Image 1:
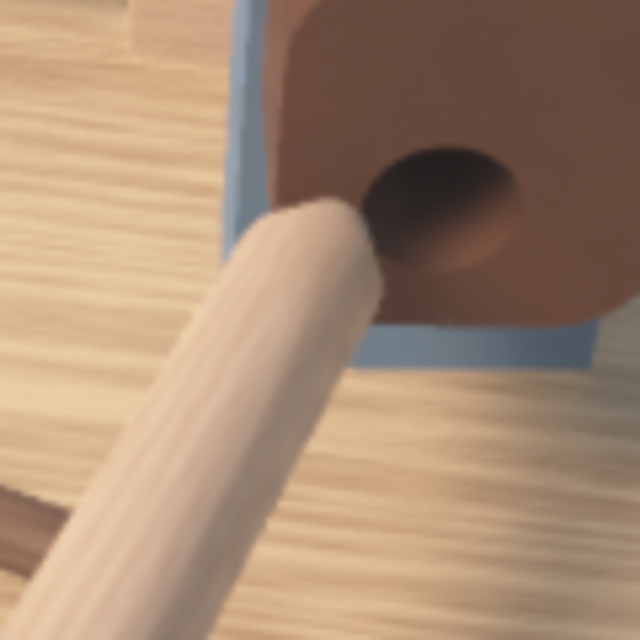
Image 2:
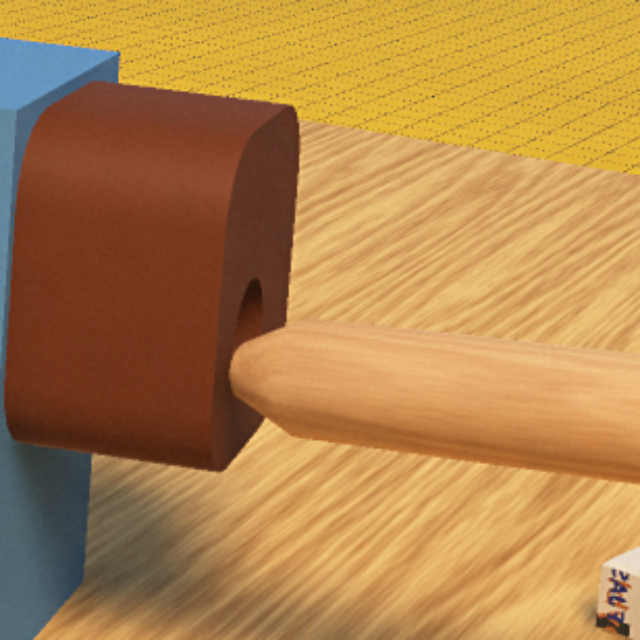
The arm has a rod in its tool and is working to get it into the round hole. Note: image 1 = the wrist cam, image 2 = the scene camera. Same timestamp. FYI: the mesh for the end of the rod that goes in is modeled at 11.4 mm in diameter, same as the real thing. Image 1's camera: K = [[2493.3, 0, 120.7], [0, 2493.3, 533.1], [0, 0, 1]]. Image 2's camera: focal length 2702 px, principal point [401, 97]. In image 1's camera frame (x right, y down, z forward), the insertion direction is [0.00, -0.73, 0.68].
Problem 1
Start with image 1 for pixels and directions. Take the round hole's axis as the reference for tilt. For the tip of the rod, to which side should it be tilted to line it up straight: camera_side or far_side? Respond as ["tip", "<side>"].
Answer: ["tip", "camera_side"]

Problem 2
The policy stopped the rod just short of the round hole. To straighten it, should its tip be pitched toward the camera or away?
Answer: Its tip should be pitched toward the camera.

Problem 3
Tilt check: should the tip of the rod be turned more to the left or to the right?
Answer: left

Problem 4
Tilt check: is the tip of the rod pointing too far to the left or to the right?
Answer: right

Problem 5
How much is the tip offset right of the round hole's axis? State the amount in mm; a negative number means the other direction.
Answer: -8

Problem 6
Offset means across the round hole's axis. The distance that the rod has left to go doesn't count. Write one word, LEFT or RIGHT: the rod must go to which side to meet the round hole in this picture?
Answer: RIGHT
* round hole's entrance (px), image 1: [441, 210]
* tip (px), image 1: [333, 231]
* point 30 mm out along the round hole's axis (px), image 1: [479, 490]
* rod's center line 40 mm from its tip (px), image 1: [159, 540]
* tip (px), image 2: [245, 370]
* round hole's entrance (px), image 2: [247, 339]
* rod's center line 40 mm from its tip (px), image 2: [619, 416]
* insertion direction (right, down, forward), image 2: [-0.98, -0.12, 0.17]
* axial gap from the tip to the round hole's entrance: 2 mm
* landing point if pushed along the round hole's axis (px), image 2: [225, 367]
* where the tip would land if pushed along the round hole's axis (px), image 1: [331, 214]
